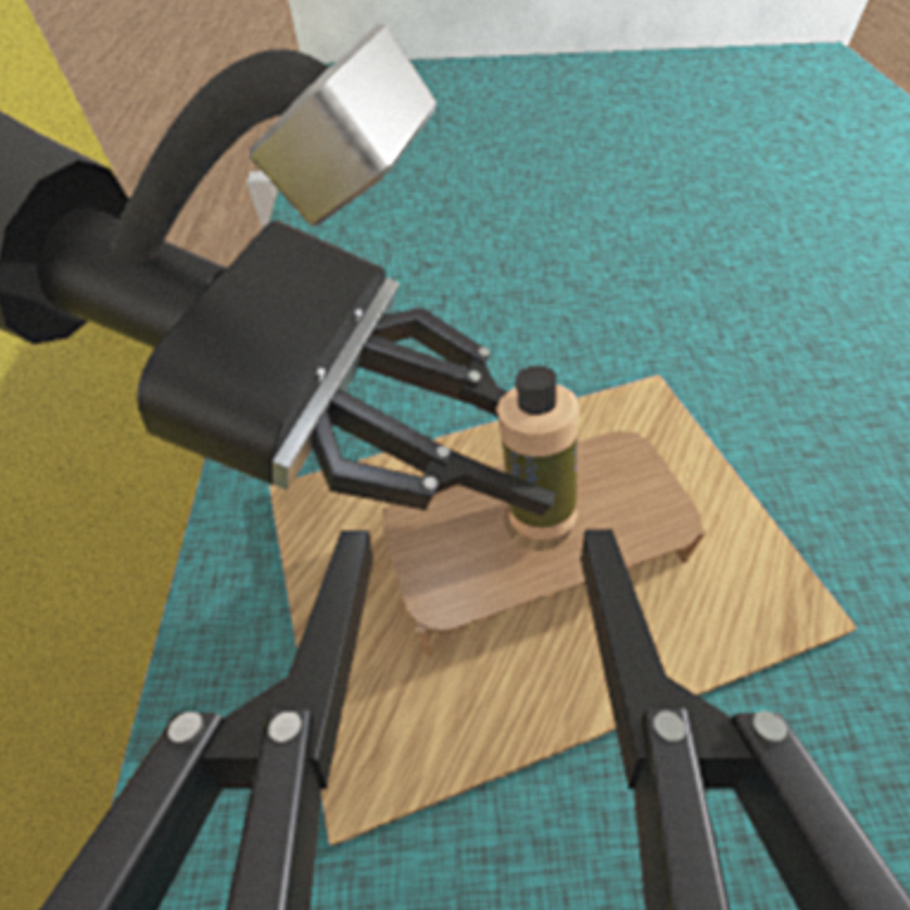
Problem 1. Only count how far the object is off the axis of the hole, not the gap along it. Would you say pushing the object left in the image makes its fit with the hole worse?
No
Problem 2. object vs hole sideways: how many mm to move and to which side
1.9 mm, left
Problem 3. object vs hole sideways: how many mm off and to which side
1.9 mm, right
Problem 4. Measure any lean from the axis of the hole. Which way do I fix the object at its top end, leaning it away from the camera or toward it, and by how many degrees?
Toward the camera, 8°
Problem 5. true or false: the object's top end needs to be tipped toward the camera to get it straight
true
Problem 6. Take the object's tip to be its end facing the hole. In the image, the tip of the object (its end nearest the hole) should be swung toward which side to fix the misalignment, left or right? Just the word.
left
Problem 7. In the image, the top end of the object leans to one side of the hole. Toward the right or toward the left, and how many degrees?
Toward the left, 7°
